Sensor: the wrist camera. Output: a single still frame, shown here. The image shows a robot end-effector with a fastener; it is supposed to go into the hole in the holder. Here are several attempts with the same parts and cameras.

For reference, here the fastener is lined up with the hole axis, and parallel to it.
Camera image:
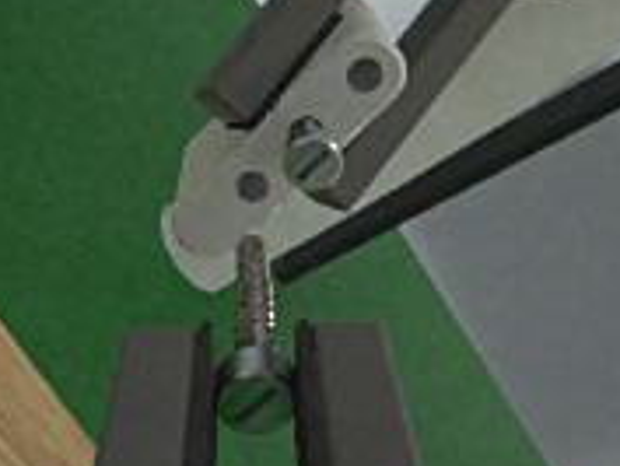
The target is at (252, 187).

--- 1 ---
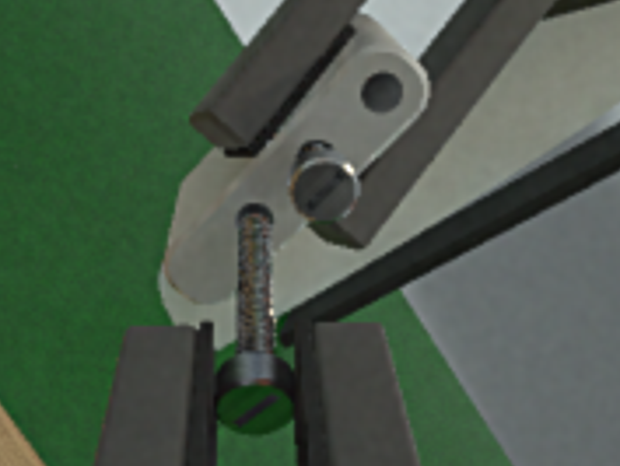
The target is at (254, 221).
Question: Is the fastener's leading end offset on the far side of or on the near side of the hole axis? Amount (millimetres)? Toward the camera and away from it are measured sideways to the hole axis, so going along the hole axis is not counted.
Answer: near side, 1.4 mm
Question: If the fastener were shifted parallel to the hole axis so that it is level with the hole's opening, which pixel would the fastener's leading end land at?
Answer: (254, 214)

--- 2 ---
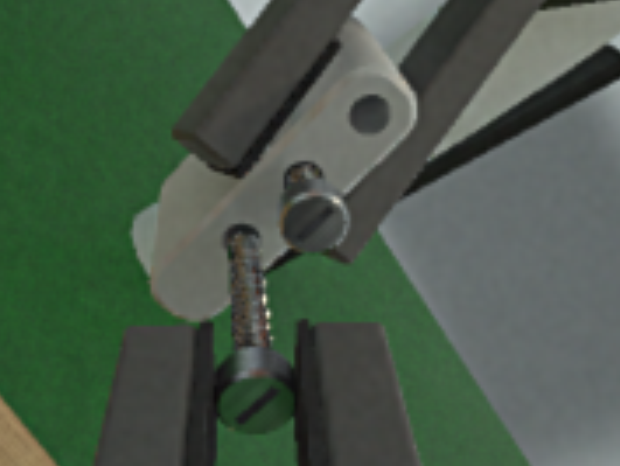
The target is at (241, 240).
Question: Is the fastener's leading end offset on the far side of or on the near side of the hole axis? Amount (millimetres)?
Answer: near side, 0.5 mm
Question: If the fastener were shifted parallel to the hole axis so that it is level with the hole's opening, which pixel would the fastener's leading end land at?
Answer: (243, 238)

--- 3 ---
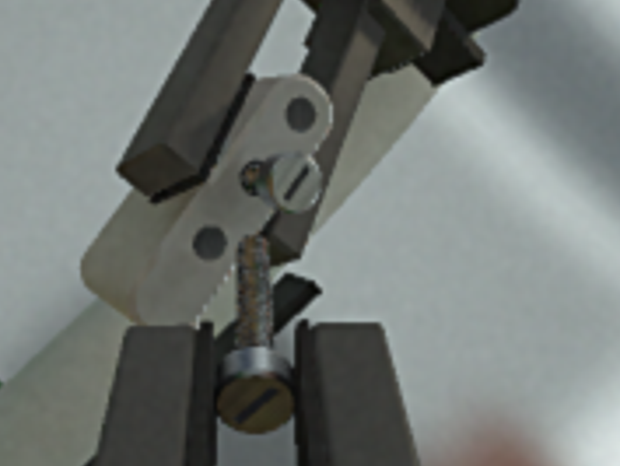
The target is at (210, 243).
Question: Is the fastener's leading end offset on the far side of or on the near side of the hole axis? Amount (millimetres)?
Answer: far side, 1.0 mm
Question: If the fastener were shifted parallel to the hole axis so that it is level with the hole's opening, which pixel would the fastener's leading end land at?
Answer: (217, 236)

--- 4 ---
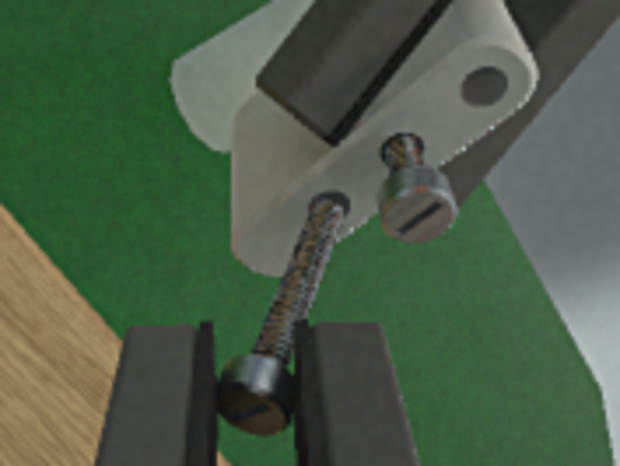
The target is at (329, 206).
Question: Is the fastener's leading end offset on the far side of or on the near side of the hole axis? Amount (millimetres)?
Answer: near side, 0.1 mm
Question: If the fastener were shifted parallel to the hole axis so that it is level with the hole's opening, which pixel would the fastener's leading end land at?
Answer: (327, 206)

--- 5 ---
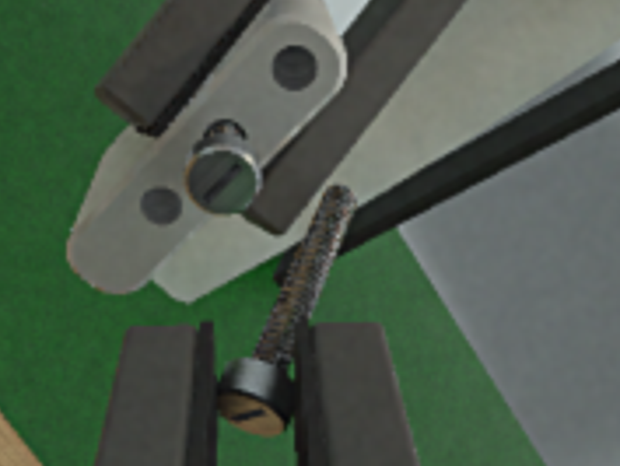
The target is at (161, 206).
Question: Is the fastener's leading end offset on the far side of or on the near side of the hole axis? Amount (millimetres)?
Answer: near side, 2.4 mm
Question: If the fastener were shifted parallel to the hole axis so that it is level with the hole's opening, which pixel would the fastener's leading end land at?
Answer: (340, 192)

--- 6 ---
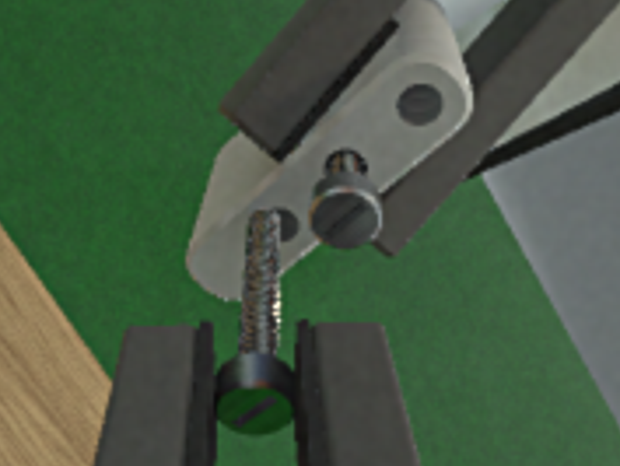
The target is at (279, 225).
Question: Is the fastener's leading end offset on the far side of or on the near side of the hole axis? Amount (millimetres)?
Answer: near side, 0.9 mm
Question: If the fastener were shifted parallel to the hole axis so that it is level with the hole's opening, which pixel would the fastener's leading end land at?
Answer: (264, 219)

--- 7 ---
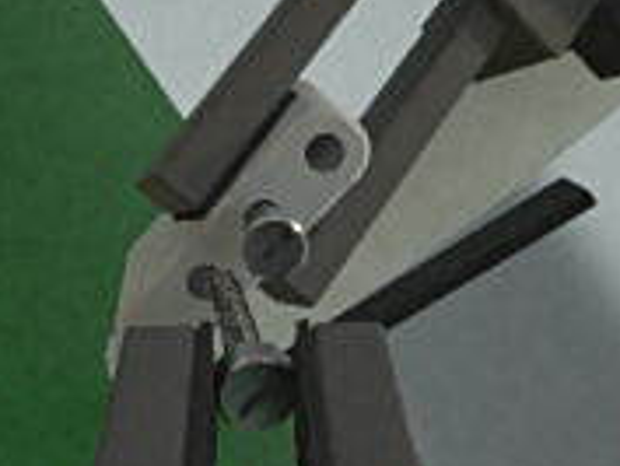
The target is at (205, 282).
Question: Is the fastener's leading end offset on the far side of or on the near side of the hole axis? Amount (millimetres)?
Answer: near side, 0.2 mm
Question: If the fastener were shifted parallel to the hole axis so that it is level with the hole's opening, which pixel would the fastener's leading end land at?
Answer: (223, 279)
